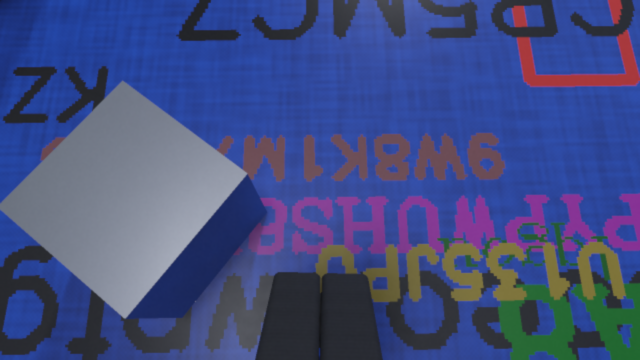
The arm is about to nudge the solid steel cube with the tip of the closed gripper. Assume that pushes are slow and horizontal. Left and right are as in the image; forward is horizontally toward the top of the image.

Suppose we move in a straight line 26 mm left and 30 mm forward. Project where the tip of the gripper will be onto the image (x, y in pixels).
(219, 191)

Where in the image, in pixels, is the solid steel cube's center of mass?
(155, 210)

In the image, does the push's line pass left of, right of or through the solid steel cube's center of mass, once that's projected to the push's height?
Right of it

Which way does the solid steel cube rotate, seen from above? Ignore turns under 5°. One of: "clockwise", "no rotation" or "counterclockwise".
counterclockwise

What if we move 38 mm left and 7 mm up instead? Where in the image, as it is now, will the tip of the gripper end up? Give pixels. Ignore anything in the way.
(147, 314)

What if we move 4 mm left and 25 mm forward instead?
(305, 209)
